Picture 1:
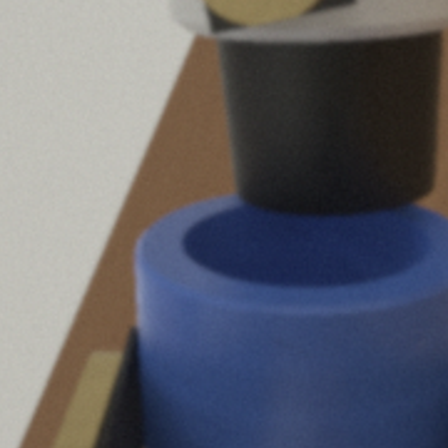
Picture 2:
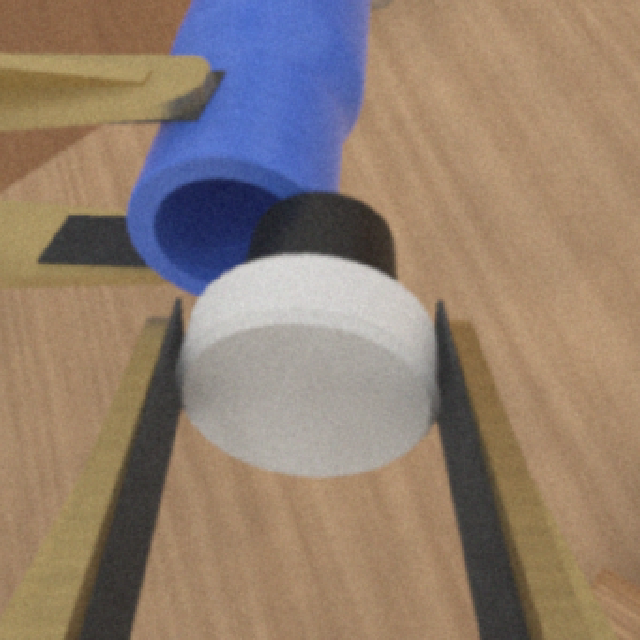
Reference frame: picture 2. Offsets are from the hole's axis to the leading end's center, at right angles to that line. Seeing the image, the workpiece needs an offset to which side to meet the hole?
The left

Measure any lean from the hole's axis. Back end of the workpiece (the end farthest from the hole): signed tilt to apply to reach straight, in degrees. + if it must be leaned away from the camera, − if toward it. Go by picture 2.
2.8°
